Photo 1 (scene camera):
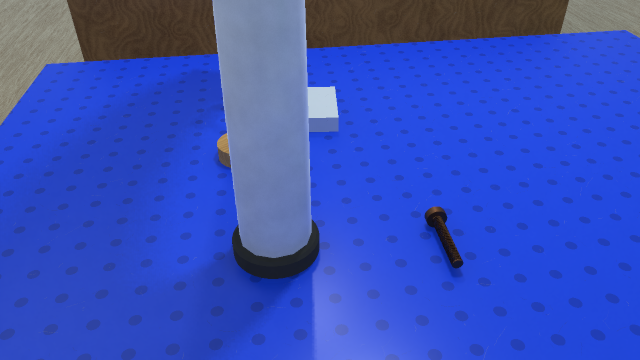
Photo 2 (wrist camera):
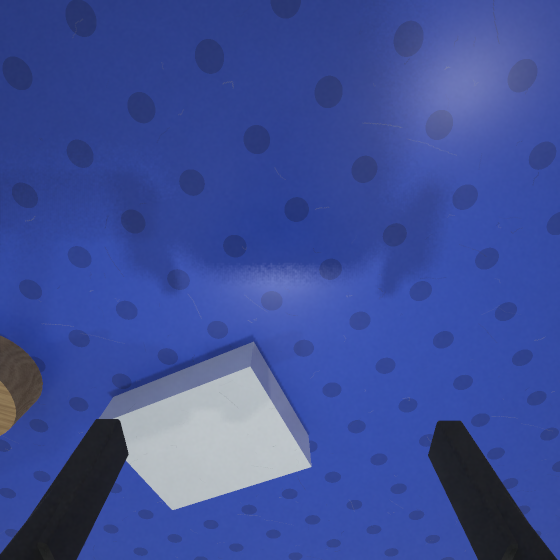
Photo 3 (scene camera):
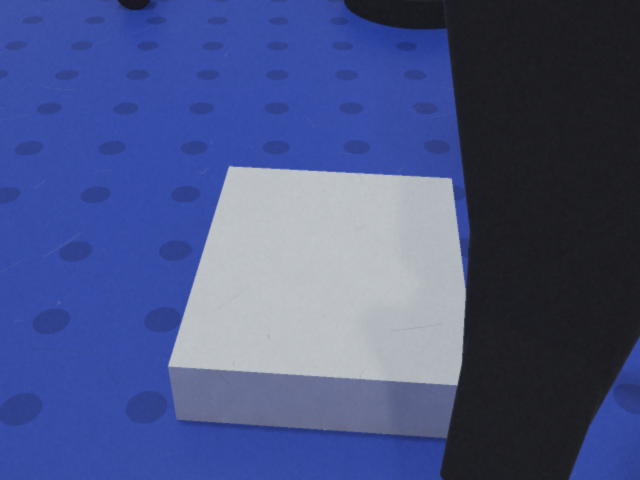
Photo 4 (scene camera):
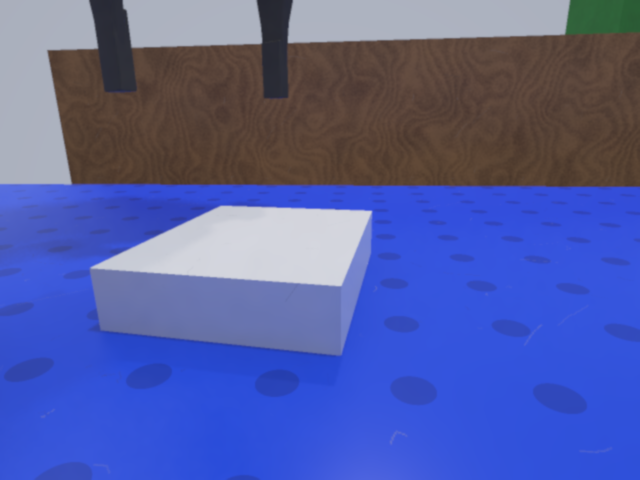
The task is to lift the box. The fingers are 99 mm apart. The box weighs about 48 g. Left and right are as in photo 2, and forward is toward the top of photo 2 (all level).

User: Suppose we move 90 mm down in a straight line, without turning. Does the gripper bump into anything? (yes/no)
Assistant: yes
